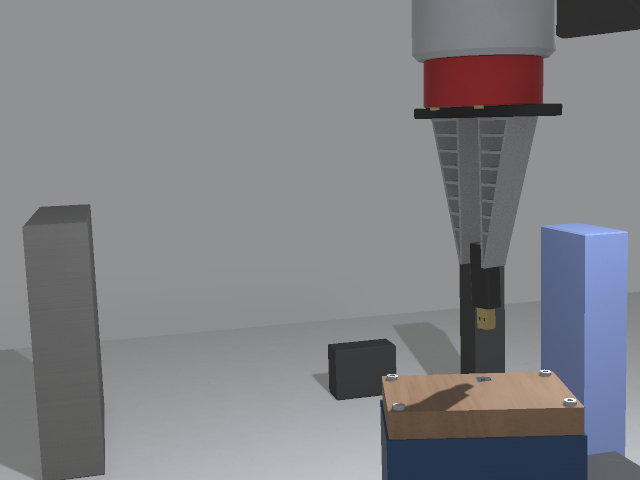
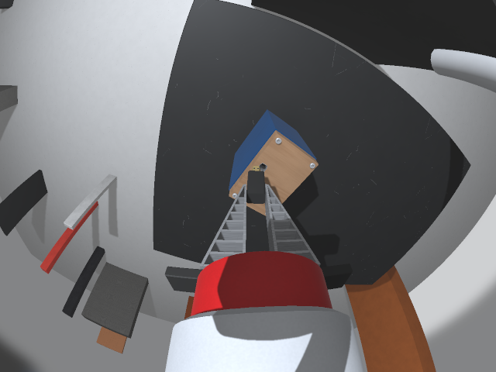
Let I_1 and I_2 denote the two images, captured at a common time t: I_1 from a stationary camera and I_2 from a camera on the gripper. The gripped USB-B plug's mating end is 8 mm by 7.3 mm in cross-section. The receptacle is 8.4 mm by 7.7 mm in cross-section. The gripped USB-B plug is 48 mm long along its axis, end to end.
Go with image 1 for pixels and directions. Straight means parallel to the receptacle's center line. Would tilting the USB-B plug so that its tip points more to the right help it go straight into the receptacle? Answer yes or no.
no
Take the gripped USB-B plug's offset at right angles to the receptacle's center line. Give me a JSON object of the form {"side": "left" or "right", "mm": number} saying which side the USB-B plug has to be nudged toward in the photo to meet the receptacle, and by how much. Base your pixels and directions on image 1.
{"side": "left", "mm": 2.2}
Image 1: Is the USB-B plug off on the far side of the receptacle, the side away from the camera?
Yes
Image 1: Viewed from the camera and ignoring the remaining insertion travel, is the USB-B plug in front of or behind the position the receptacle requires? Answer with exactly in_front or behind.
behind
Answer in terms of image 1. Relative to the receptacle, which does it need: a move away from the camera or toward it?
toward
